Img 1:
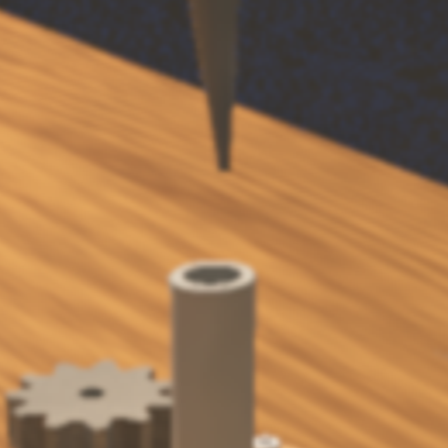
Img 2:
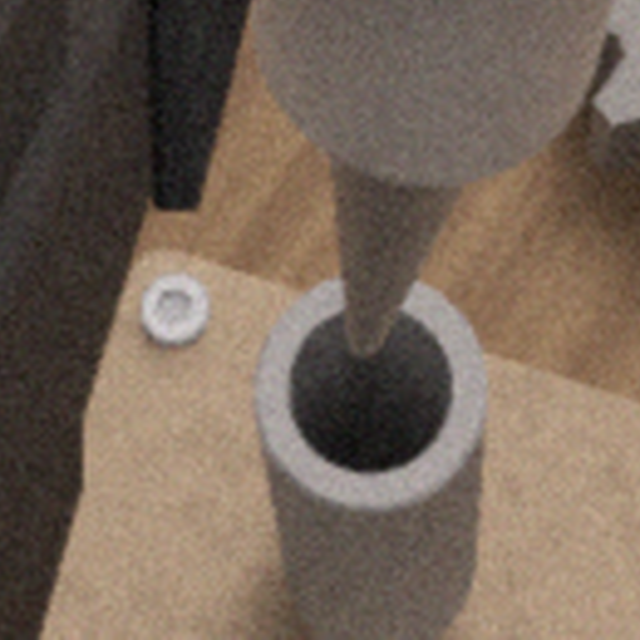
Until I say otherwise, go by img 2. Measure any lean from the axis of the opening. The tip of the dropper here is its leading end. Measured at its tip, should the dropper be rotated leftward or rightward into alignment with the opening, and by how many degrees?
Rightward, 5°
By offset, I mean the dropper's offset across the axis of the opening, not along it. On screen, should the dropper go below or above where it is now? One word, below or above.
above
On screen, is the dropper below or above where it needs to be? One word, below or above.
below
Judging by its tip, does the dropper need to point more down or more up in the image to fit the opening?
up
